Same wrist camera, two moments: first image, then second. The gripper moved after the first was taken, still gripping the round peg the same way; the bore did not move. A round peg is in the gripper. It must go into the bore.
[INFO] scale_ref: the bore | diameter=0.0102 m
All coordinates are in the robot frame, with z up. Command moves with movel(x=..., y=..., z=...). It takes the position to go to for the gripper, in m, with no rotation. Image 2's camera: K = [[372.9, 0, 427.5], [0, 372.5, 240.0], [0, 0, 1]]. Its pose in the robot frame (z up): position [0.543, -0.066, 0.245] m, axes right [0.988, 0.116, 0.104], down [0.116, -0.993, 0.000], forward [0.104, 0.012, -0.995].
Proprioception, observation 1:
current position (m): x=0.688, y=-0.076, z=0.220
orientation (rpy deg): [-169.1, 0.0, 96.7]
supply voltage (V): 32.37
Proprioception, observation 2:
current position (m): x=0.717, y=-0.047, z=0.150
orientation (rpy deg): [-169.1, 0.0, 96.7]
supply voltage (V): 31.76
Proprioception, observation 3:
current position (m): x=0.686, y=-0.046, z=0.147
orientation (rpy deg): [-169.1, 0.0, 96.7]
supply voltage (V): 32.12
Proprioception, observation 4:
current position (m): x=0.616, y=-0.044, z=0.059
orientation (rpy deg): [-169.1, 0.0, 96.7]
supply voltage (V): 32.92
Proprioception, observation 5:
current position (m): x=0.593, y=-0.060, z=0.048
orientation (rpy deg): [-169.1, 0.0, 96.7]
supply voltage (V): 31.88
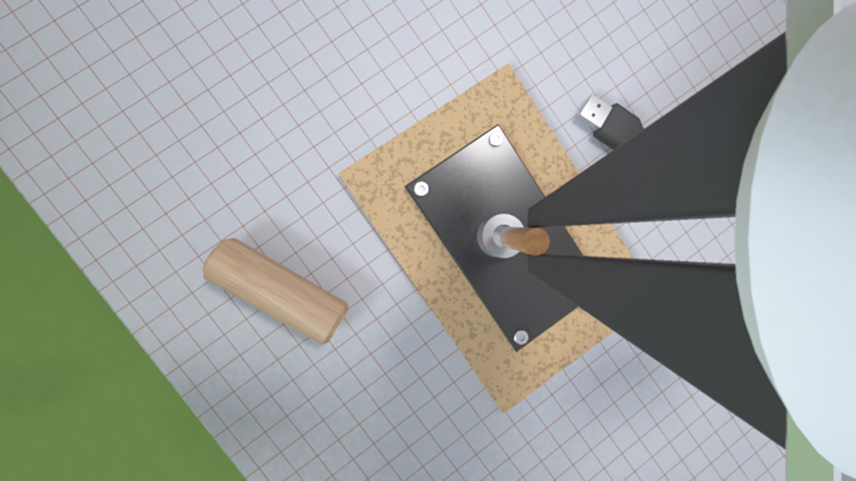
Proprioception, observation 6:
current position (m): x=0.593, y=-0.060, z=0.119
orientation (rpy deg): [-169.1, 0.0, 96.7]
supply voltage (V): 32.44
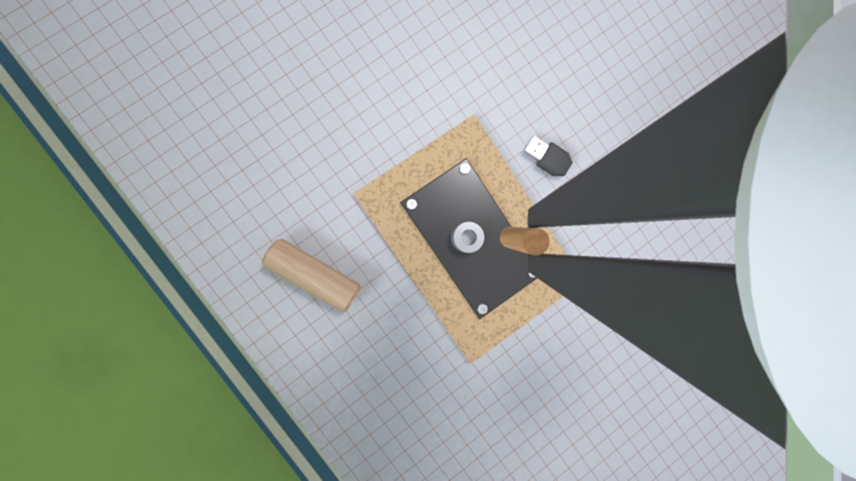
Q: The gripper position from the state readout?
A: x=0.593, y=-0.060, z=0.119

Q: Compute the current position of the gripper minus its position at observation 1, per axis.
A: x=-0.095, y=0.016, z=-0.101
